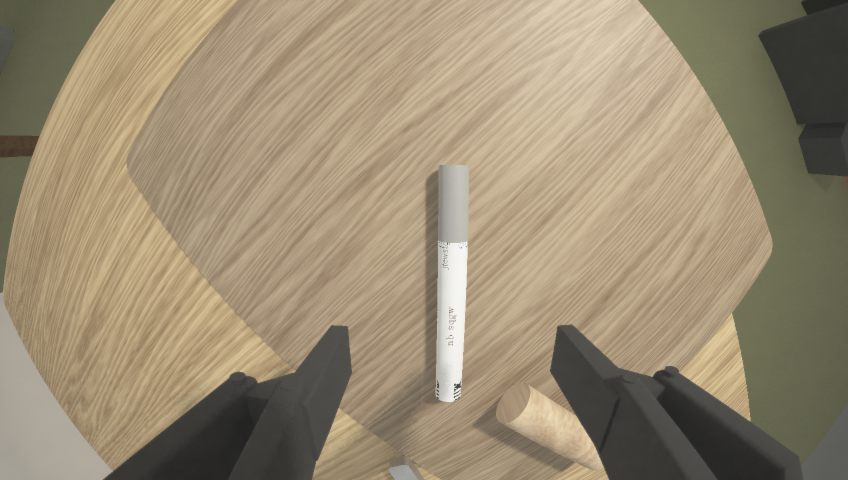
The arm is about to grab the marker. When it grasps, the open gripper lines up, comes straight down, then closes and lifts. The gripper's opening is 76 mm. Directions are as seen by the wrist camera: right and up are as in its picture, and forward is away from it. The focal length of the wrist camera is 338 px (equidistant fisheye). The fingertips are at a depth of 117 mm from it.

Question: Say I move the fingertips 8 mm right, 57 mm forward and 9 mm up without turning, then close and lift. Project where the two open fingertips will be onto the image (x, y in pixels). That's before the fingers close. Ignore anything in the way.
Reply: (387, 301) and (529, 300)

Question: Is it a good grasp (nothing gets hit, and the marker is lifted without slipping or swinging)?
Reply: No.

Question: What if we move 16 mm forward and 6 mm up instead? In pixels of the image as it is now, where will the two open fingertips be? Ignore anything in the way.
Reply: (357, 323) and (540, 323)

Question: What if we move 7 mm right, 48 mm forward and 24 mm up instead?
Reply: (382, 274) and (533, 274)

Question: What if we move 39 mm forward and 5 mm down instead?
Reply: (367, 334) and (524, 334)

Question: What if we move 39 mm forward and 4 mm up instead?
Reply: (367, 316) and (525, 316)

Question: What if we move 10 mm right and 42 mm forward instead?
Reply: (389, 323) and (542, 322)

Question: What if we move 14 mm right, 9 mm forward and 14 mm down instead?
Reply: (391, 377) and (573, 371)

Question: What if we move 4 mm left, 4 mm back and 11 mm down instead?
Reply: (339, 381) and (545, 380)

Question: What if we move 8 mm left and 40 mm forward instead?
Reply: (351, 323) and (507, 325)
